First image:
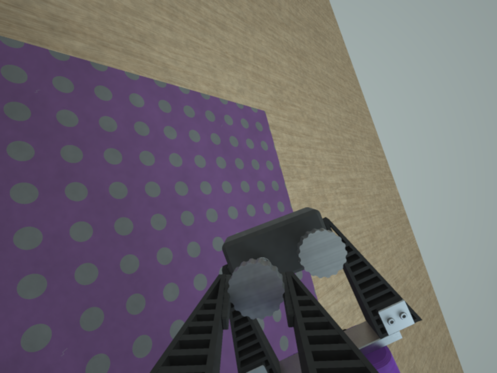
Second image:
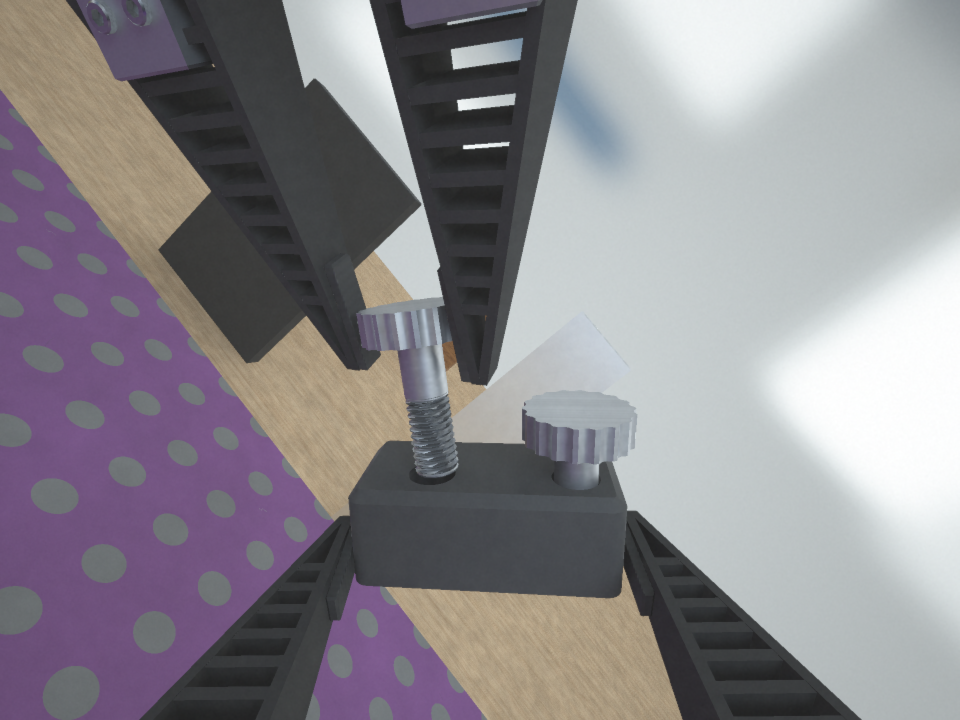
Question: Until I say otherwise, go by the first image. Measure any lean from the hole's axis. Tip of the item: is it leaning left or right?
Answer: Right.
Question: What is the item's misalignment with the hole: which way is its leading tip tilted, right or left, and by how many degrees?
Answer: Right, 7 degrees
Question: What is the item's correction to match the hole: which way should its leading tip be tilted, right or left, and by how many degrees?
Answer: Left, 7 degrees
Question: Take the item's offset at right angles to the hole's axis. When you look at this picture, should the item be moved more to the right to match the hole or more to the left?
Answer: left
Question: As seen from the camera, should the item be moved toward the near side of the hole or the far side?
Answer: far
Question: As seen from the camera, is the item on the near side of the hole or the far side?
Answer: near
